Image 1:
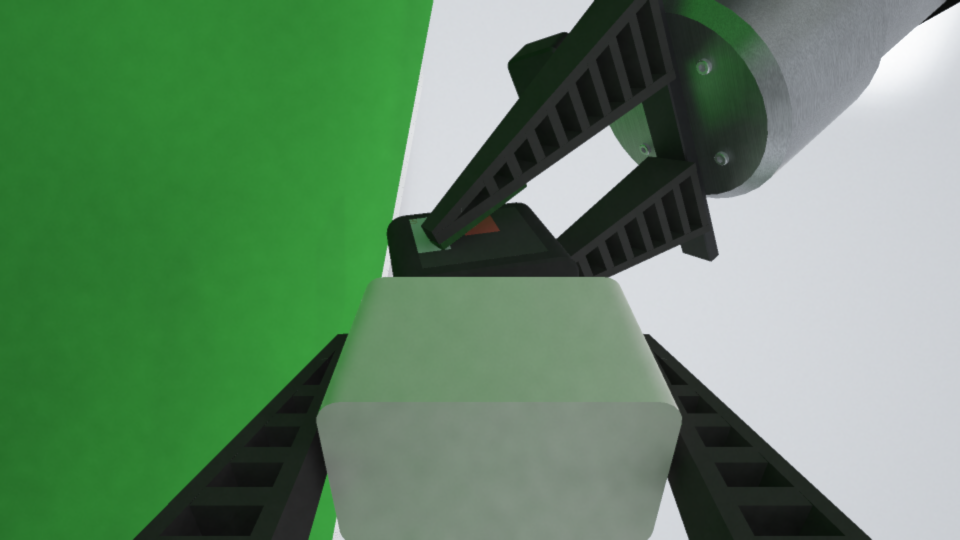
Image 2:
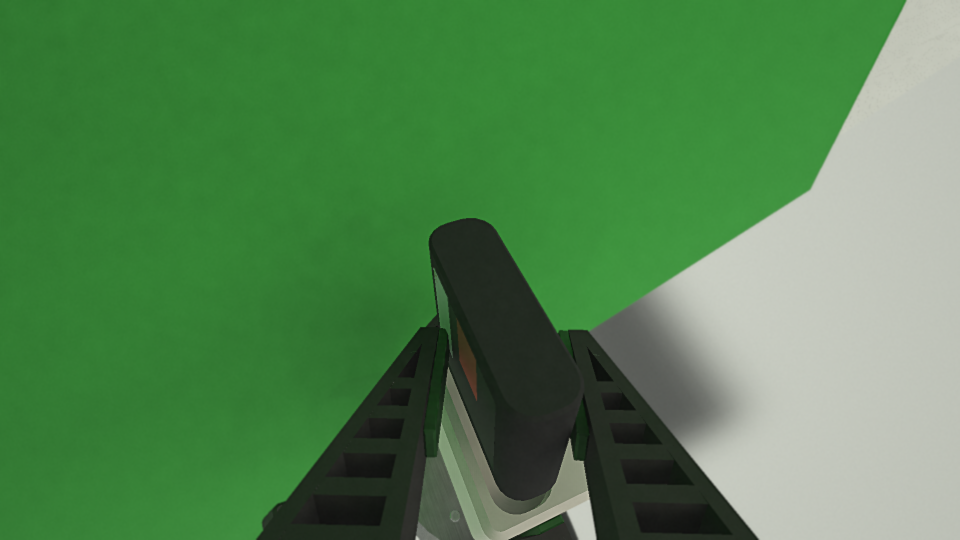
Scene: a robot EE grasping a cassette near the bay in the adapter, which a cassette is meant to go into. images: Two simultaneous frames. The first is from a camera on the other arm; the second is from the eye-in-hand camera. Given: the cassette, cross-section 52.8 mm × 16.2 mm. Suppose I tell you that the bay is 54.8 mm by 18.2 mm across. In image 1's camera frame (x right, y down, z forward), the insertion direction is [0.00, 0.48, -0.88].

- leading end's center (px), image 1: (491, 293)
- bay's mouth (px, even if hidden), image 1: (494, 320)
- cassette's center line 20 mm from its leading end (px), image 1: (476, 260)
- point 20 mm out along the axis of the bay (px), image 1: (492, 281)
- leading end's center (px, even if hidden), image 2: (494, 402)
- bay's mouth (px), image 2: (491, 414)
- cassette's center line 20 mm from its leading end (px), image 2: (495, 364)
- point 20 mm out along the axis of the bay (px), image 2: (499, 395)
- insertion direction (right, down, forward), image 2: [-0.08, 0.48, 0.87]
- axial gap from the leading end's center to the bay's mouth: 12.8 mm
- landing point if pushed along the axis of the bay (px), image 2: (489, 413)
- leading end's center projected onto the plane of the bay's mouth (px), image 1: (492, 318)

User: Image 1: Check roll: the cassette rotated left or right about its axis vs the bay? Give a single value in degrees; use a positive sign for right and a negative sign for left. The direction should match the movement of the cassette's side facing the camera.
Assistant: -2.0

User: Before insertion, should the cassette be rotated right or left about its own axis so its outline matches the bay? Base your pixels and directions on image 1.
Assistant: right

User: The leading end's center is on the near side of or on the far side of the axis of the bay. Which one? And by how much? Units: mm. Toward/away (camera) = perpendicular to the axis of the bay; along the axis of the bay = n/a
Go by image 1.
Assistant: 0.4 mm to the near side

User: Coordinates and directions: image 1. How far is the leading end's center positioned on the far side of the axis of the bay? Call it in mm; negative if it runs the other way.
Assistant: -0.4

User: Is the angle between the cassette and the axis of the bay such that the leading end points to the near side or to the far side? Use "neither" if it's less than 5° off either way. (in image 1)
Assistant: neither

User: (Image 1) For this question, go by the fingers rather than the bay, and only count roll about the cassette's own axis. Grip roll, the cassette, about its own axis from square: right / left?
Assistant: right

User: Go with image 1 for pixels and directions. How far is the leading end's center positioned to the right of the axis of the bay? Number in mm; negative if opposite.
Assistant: -0.4

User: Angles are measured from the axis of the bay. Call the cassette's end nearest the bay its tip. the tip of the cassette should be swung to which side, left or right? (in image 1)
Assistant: left

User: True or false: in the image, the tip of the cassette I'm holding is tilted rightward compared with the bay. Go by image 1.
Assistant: True
